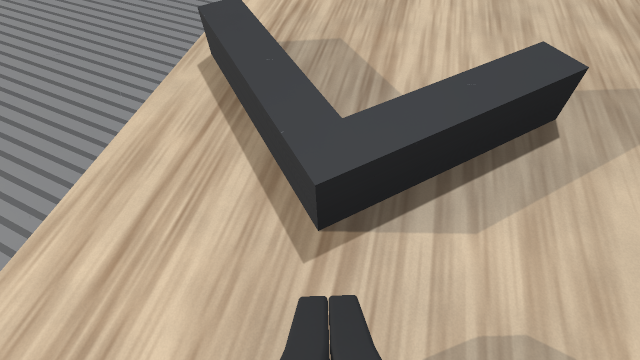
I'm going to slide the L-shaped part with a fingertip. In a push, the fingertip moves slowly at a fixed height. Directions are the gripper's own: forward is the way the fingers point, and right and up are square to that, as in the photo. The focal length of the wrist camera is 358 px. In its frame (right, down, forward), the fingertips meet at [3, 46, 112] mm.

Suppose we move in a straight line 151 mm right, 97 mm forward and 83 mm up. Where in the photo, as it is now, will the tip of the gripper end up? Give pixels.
[606, 69]

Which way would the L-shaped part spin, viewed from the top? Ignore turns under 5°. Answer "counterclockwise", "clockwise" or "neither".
neither
